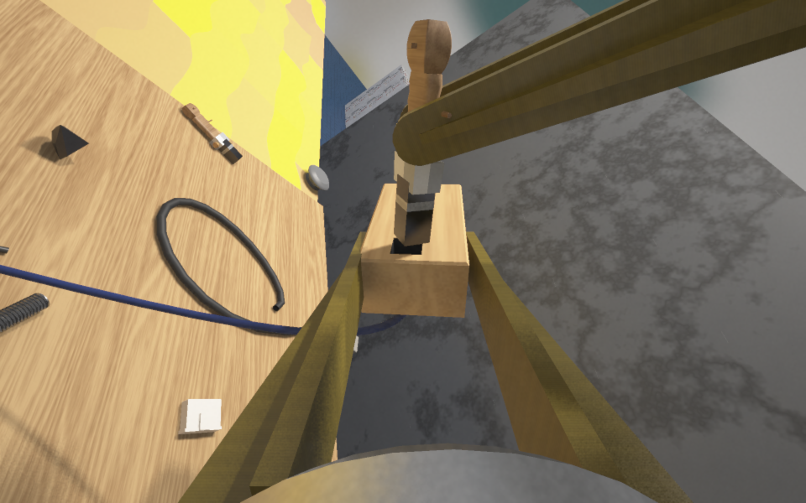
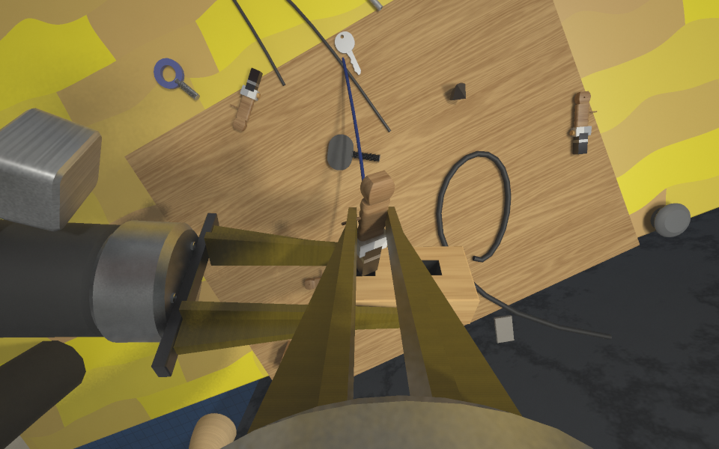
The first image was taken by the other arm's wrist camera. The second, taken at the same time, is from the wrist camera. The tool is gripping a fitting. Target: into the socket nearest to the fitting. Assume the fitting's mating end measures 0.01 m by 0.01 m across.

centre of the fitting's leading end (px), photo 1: [411, 238]
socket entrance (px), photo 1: [407, 246]
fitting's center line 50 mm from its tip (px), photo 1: [424, 90]
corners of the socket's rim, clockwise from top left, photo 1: [393, 237], [423, 238], [421, 254], [389, 253]
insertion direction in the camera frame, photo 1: [0.02, 0.84, 0.54]
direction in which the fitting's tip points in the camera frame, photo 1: [-0.07, 0.88, 0.47]
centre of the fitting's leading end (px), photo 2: [365, 267]
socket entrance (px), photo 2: [365, 268]
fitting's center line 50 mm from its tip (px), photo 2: [374, 206]
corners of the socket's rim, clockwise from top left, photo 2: [355, 260], [375, 260], [375, 276], [355, 276]
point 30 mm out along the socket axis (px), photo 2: [365, 232]
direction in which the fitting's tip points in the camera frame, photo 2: [-0.07, 0.66, 0.75]
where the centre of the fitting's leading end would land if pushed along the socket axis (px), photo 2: [365, 270]
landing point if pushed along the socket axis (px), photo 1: [411, 246]
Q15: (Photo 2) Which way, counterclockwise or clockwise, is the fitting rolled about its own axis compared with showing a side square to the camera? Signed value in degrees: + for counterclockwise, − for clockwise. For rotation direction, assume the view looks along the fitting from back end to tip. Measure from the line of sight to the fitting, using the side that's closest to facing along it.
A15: 36
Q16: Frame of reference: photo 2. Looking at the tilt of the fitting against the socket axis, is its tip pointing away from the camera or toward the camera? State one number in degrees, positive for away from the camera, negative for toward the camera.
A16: 5
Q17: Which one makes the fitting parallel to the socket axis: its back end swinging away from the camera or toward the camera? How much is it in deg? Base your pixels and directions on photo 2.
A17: away, 5 degrees
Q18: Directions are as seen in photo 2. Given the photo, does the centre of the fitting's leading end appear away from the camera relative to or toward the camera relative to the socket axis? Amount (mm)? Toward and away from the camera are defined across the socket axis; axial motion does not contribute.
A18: toward, 1.6 mm
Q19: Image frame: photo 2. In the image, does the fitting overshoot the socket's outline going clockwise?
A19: No.
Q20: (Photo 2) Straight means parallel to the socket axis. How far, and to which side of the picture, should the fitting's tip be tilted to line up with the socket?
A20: 5° to the right
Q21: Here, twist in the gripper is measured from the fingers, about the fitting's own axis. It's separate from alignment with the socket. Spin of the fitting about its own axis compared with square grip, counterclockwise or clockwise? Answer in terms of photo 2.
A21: counterclockwise
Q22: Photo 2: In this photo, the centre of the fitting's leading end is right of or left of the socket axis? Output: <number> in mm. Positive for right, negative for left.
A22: -0.1
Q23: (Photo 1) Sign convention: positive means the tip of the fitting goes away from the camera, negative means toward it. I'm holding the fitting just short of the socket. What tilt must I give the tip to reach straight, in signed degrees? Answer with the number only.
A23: 5
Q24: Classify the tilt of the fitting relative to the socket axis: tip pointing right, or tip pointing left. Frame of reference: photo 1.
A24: left
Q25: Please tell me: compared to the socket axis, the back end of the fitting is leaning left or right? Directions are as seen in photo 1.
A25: right
